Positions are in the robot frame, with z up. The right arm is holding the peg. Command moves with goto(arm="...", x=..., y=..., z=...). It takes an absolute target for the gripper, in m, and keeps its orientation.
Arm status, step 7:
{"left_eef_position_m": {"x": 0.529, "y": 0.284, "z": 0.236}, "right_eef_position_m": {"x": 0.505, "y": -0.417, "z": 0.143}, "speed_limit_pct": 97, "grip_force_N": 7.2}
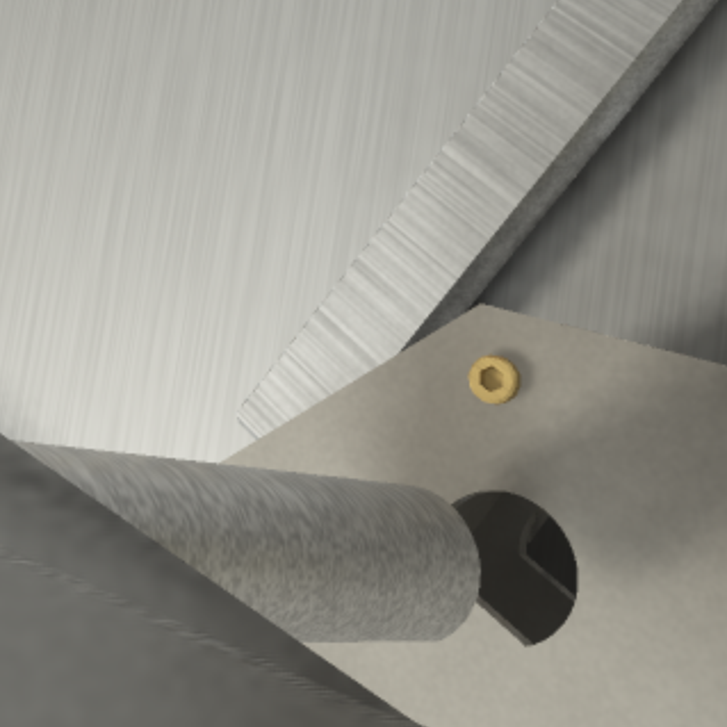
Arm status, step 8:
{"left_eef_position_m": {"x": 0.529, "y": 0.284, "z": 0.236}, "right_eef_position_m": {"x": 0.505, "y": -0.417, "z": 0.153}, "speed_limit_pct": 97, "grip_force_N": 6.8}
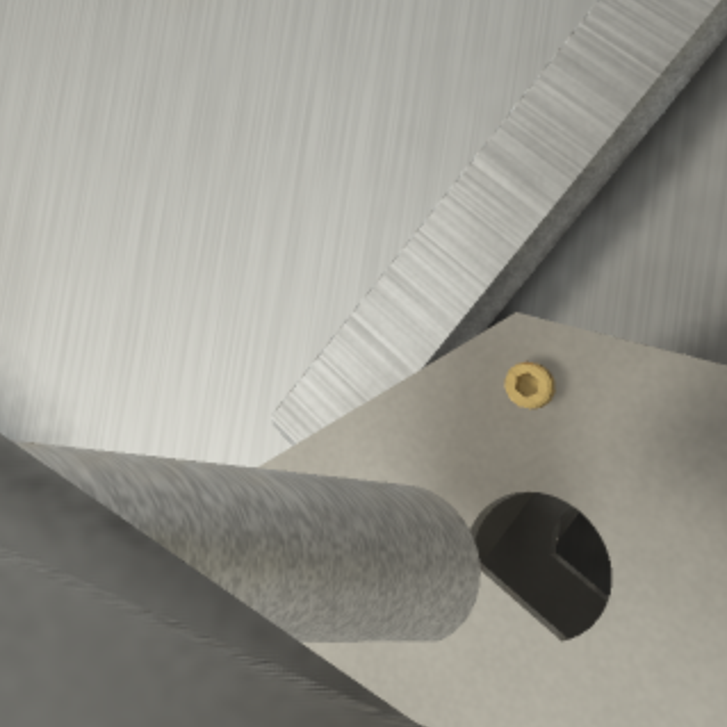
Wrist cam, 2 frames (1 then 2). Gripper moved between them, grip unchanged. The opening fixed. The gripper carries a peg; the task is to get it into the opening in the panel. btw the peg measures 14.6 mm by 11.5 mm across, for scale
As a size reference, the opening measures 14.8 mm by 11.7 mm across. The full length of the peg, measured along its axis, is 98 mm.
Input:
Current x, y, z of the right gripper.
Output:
{"x": 0.505, "y": -0.417, "z": 0.153}
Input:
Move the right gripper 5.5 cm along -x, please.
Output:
goto(arm="right", x=0.450, y=-0.417, z=0.153)
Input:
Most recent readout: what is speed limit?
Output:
97%
